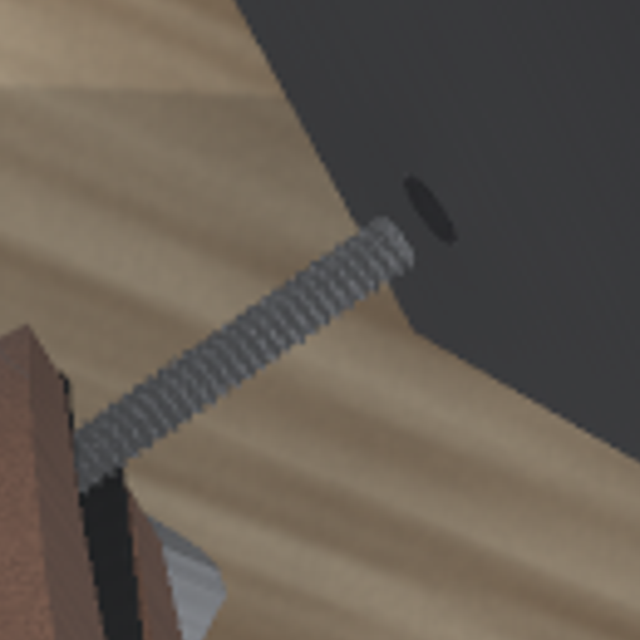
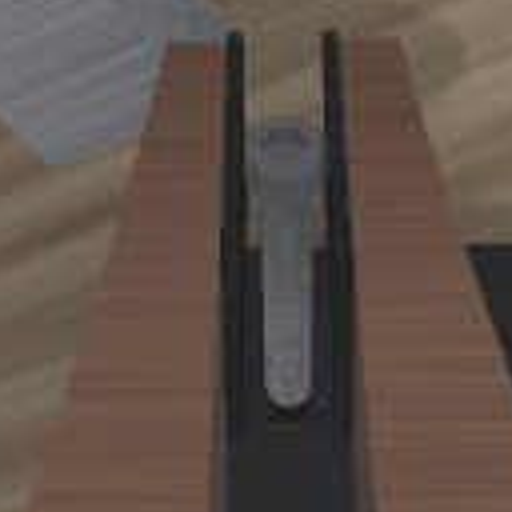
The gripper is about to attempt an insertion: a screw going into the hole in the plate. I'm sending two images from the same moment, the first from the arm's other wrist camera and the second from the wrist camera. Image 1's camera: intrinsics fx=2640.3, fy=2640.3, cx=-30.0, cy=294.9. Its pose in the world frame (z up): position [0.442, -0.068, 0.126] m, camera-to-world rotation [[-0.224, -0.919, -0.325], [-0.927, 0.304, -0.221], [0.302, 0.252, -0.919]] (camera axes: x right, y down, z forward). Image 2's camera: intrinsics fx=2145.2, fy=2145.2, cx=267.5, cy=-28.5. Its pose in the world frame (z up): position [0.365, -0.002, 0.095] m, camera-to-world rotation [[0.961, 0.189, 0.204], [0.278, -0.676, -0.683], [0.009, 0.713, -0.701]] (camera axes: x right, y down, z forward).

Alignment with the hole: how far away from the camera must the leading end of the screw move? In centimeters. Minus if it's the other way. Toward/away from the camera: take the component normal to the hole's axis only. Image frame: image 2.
0.05
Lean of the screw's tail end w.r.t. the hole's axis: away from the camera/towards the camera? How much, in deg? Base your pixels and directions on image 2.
0 deg
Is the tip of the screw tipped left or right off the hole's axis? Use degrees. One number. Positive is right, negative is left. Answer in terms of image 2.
0
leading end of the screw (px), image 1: (397, 239)
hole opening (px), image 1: (430, 210)
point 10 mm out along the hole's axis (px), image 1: (259, 328)
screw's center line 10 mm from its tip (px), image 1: (225, 359)
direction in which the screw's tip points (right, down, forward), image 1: [0.82, -0.56, 0.11]
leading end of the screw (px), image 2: (289, 388)
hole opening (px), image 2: (290, 401)
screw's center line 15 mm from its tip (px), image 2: (286, 246)
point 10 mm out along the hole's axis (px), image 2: (288, 311)
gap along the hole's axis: 0.22 cm
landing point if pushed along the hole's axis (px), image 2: (289, 407)
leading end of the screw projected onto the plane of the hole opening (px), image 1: (435, 213)
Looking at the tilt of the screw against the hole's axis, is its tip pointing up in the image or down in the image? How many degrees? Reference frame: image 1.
0 deg
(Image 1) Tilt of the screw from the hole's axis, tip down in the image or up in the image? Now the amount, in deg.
0 deg
